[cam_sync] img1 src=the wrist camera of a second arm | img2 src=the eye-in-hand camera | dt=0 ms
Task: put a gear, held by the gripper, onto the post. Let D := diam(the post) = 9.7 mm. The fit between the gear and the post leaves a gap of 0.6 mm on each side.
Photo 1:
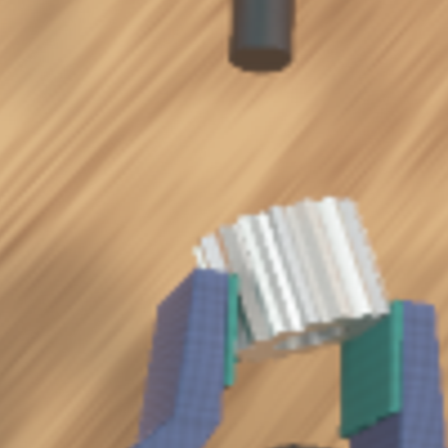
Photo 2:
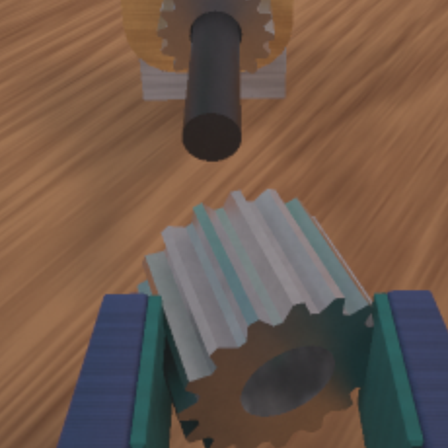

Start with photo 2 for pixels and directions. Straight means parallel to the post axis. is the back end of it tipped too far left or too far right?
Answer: right

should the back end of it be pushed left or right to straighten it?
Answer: left

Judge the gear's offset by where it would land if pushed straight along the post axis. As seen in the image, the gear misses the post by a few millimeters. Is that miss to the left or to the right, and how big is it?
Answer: To the right, 3.1 mm

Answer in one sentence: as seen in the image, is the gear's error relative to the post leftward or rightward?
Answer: Its error is rightward.
